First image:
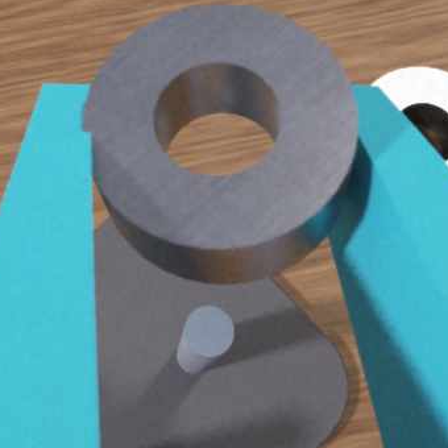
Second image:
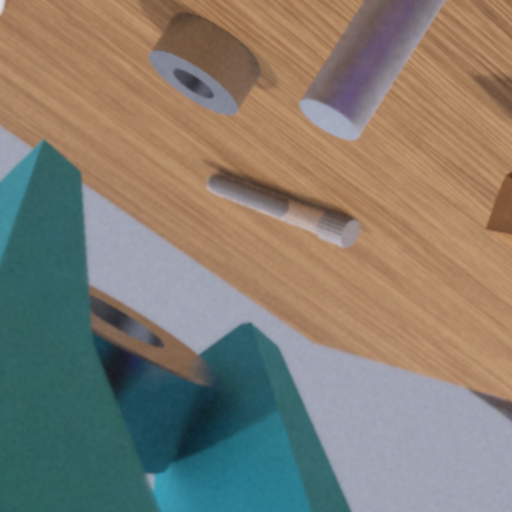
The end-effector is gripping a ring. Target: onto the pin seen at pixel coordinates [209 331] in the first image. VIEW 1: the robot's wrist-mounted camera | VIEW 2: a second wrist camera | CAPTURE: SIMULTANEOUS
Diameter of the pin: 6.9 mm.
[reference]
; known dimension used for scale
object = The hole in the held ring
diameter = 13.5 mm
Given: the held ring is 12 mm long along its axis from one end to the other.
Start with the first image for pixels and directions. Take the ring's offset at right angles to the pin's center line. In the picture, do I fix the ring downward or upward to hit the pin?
Fix it downward in the picture.
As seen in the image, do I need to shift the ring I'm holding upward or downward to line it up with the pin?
downward
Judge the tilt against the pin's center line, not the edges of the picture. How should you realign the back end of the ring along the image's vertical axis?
Tilt it down
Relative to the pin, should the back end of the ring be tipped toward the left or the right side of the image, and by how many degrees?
Toward the right side, 6 degrees
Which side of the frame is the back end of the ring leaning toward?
Left
